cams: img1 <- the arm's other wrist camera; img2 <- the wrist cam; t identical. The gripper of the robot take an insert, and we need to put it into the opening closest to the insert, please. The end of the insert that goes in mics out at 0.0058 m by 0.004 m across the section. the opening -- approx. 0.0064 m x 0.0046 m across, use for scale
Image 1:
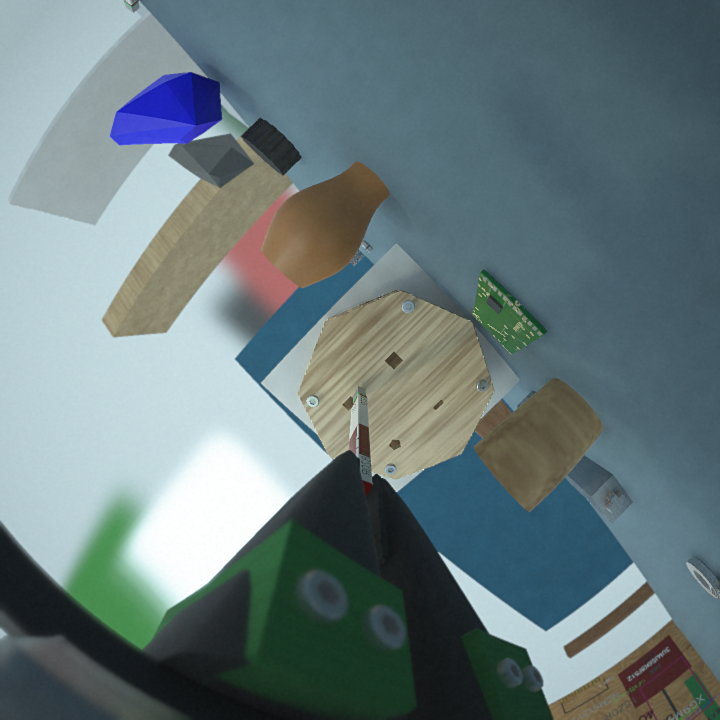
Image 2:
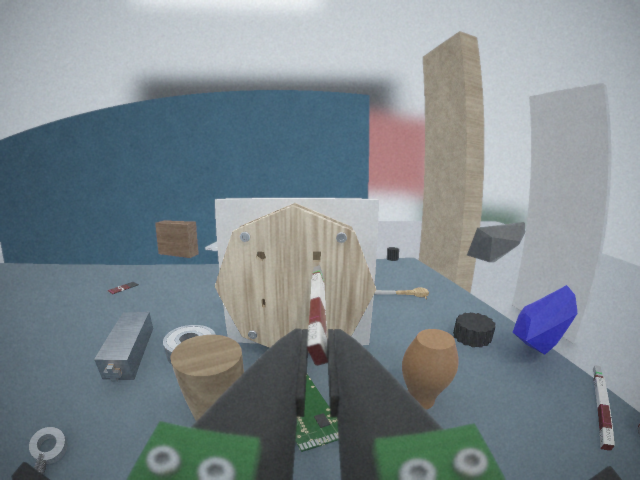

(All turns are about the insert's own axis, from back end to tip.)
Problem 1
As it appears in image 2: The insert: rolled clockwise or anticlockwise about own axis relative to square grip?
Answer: anticlockwise
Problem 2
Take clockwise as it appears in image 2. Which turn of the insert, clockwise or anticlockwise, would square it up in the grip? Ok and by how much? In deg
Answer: clockwise, 20°
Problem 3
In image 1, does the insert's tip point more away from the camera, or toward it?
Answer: away
